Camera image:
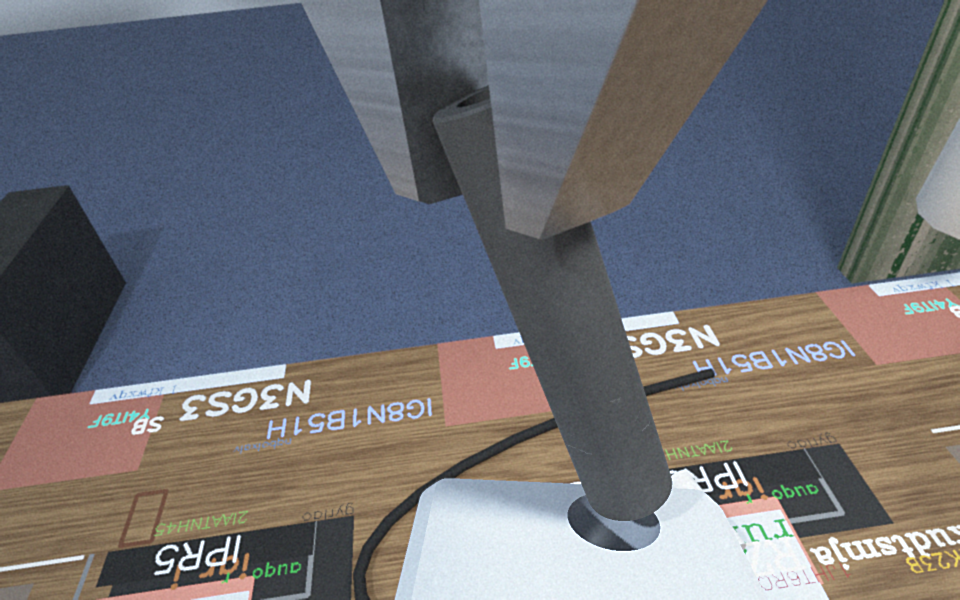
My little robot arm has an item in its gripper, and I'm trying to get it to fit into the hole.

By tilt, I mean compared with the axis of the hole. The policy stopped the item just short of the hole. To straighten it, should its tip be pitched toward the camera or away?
Its tip should be pitched toward the camera.
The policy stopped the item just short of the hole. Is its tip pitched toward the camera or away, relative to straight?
Its tip is pitched away from the camera.
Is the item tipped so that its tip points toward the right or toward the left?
Its tip points toward the right.
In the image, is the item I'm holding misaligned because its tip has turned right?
Yes
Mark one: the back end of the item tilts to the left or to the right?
left
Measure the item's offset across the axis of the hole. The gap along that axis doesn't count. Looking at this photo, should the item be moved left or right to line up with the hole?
It should be moved left.
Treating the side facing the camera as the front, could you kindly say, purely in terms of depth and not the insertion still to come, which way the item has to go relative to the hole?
Toward the front
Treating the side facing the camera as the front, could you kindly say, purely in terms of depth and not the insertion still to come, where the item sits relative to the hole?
Behind it
